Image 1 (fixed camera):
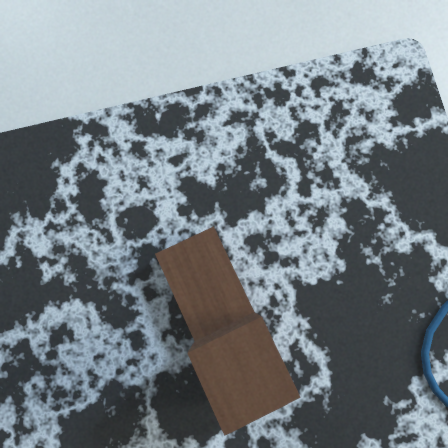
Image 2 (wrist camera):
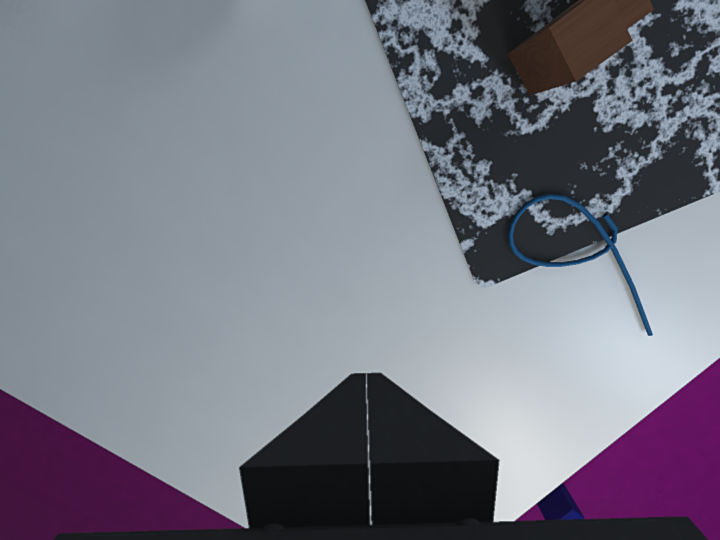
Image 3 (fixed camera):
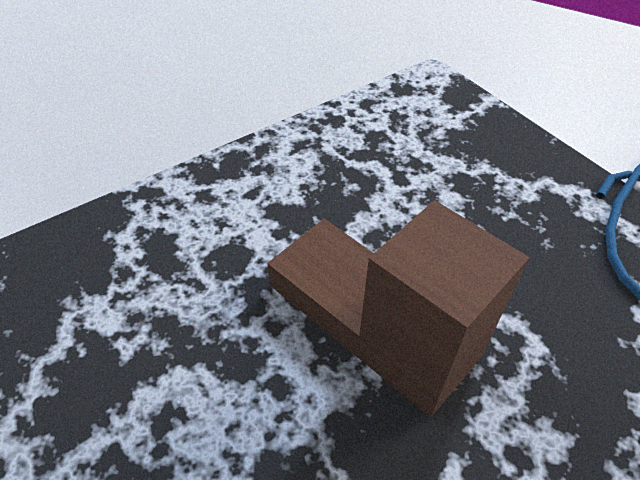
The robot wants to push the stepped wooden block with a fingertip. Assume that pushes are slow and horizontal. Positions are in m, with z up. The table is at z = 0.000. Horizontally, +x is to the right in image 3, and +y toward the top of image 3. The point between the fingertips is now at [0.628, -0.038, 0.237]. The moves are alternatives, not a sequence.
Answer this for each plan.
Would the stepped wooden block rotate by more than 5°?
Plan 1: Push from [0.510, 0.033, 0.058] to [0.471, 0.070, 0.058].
No.
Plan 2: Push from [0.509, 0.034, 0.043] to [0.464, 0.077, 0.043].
No.
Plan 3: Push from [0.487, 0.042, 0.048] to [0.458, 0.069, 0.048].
Yes.
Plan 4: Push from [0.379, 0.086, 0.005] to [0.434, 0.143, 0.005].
Yes.
